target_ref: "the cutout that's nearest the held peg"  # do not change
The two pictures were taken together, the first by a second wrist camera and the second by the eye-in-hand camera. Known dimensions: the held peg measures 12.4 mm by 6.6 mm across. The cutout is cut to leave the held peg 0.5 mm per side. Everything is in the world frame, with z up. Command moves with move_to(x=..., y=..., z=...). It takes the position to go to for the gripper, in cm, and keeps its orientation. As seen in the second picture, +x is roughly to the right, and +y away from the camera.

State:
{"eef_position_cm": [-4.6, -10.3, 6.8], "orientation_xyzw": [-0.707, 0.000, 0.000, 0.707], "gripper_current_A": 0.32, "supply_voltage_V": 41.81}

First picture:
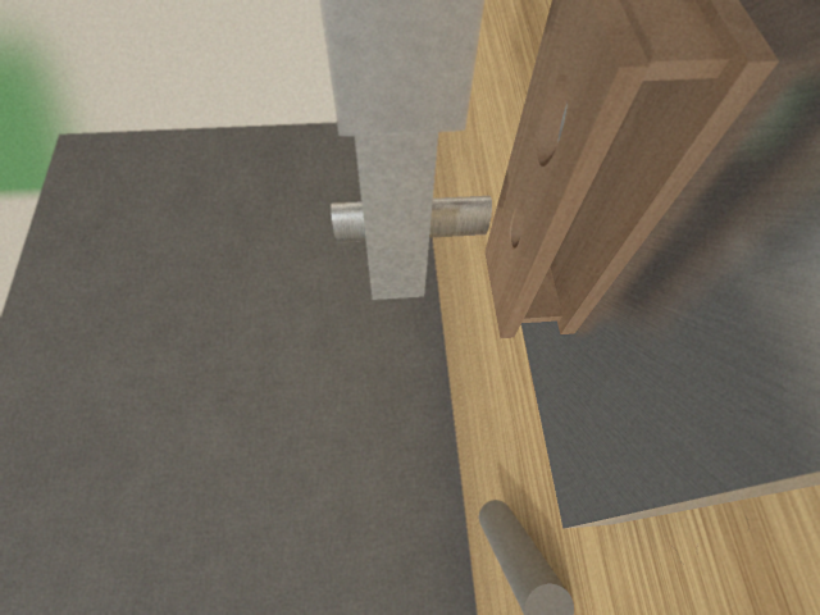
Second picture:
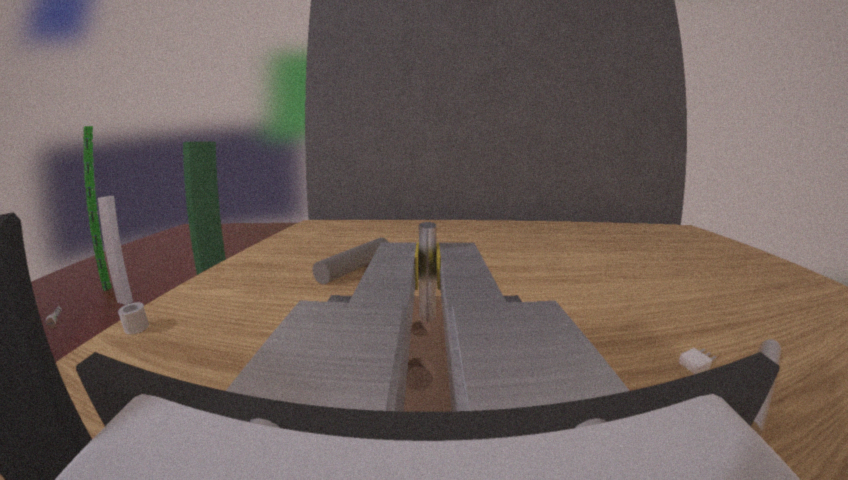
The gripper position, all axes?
[-4.6, -10.3, 6.8]

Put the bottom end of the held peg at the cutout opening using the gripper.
move_to(x=-4.9, y=-10.2, z=6.1)
